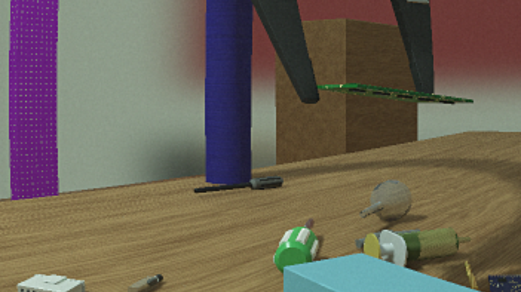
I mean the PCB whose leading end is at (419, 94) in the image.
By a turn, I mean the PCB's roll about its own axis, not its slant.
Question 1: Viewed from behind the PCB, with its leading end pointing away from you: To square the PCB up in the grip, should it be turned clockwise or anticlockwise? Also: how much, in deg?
Clockwise, 7 degrees
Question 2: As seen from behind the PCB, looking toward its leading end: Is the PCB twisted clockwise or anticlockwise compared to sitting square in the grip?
Anticlockwise
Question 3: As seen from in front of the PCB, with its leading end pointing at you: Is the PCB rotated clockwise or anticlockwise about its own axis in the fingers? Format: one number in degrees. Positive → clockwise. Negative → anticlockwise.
7
